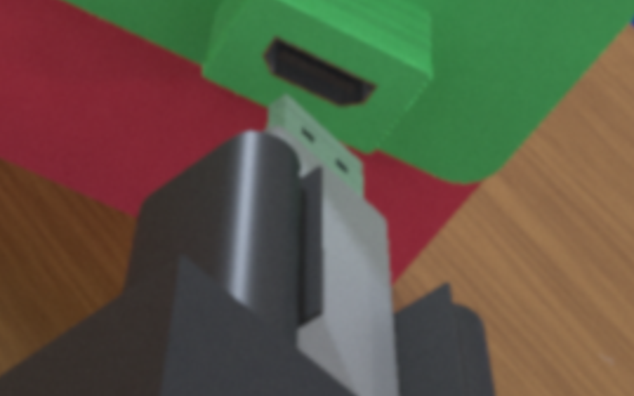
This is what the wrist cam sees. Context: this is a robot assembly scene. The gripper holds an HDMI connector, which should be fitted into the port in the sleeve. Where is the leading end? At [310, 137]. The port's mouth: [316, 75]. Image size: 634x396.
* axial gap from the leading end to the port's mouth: 12.0 mm
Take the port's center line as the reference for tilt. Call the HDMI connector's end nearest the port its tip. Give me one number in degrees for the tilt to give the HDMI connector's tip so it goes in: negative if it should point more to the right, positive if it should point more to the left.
-3°
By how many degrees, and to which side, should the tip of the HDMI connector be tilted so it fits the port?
3° to the right
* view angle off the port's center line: 38°
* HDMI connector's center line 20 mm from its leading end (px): [309, 258]
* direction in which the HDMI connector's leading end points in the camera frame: [0.00, -0.47, 0.88]
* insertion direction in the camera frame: [0.06, -0.50, 0.87]
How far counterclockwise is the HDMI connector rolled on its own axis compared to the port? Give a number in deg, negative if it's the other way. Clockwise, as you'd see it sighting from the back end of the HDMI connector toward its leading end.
-20
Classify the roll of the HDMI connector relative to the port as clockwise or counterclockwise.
clockwise
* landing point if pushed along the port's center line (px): [316, 76]
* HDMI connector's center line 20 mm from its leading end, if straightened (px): [298, 262]
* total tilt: 4°
